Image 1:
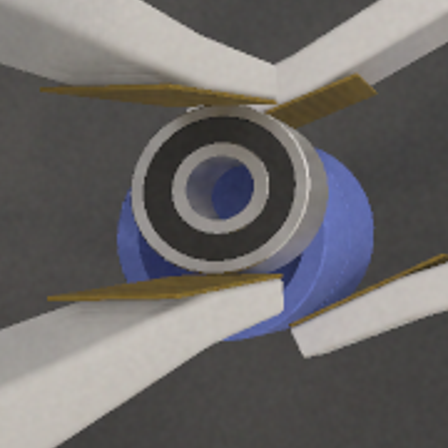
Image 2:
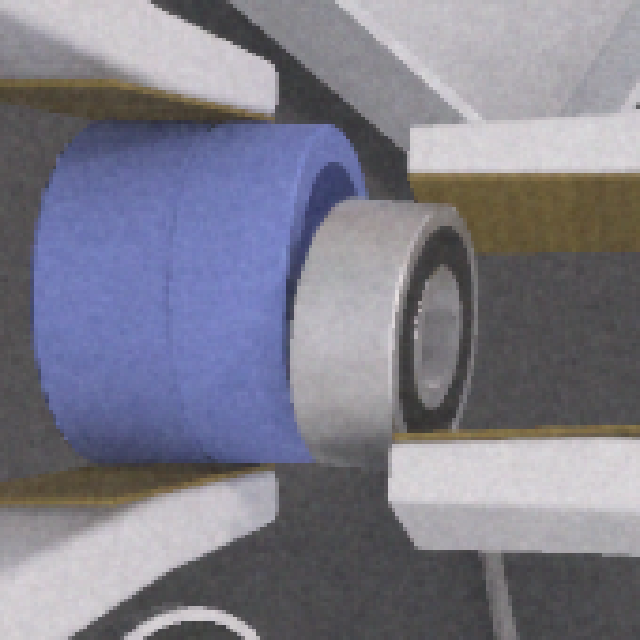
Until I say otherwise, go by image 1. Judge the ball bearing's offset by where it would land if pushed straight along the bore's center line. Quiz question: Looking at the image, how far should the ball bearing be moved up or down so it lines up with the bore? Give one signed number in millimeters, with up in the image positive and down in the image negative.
-7.3 mm
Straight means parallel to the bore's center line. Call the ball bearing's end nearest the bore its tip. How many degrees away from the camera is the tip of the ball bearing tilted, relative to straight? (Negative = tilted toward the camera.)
4.1°
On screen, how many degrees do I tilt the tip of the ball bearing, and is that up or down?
6.6°, up
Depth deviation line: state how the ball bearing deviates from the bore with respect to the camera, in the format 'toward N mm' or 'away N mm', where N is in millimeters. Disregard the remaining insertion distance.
toward 5.6 mm
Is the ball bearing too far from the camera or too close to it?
Too close to the camera, by 5.6 mm.
